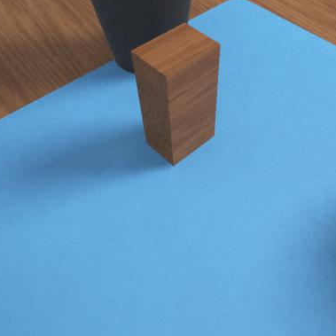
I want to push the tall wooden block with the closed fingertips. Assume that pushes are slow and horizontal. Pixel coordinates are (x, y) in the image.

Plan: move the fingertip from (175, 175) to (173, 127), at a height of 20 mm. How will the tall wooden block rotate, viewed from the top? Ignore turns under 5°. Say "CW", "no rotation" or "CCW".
CW
